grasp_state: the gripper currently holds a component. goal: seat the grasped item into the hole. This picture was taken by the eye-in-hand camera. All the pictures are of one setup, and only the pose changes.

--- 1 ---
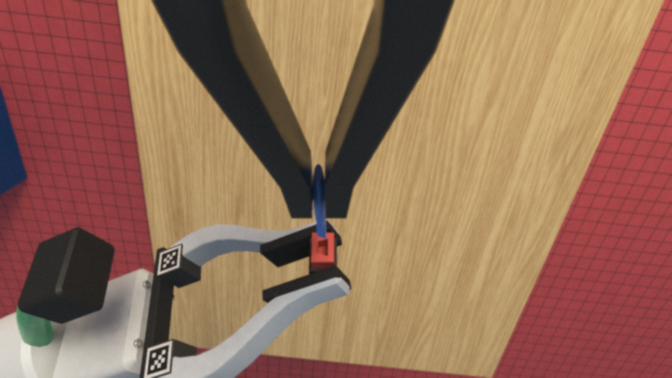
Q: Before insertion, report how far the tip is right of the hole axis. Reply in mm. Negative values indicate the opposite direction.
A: 0

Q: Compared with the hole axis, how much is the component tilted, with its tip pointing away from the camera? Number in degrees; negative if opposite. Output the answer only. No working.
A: 0

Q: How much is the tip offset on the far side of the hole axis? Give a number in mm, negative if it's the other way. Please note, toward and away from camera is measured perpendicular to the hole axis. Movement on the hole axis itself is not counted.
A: 0
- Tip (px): (321, 231)
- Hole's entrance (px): (322, 246)
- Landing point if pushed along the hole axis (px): (322, 246)
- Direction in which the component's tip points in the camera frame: [0.00, 0.58, 0.82]
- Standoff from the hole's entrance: 16 mm

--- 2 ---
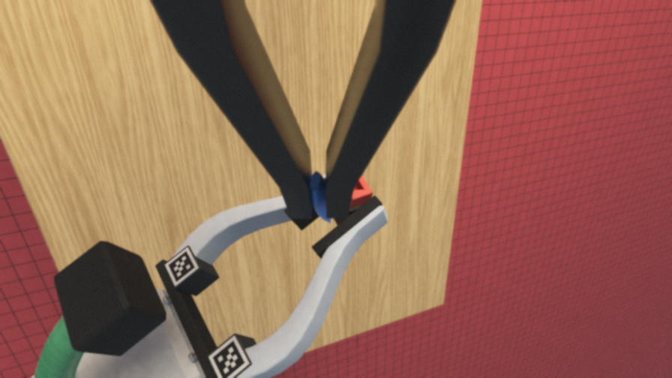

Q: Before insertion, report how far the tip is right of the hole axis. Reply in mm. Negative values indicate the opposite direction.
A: -11

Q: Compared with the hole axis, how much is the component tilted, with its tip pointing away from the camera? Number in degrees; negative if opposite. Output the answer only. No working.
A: +18

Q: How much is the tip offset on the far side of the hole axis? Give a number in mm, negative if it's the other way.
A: -22
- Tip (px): (327, 214)
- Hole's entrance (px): (355, 183)
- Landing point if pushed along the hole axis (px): (327, 215)
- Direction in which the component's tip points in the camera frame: [0.08, 0.33, 0.94]
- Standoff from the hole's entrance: 1 mm
